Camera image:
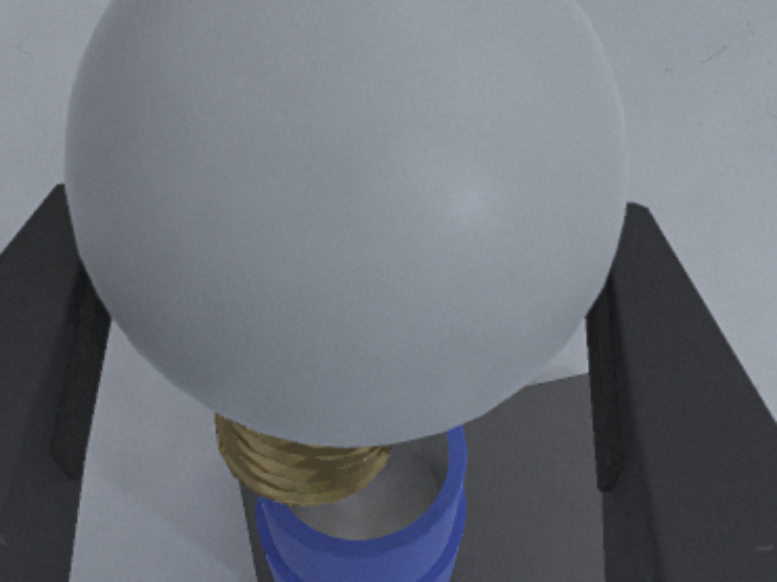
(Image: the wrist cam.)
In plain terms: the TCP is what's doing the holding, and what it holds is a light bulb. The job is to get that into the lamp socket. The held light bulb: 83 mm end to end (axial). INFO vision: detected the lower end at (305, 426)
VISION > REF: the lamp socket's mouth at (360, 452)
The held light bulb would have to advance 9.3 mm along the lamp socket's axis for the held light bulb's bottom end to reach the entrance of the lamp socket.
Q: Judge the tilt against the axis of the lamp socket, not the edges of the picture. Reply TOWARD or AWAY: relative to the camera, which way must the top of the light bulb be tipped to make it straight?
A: TOWARD
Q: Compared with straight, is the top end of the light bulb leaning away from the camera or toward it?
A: Away
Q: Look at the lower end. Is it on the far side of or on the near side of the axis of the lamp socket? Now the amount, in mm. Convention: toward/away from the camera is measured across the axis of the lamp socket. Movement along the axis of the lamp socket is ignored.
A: far side, 1.4 mm
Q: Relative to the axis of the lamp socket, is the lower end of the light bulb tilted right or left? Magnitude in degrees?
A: left, 8 degrees
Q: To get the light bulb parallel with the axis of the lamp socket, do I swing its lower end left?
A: no
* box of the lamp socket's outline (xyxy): [269, 371, 448, 539]
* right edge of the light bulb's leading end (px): (385, 422)
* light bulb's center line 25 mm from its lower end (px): (321, 340)
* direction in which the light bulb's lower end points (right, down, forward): [-0.21, 0.49, 0.85]
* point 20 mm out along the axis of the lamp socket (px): (358, 400)
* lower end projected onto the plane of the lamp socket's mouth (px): (309, 449)
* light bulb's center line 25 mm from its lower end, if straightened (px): (293, 350)
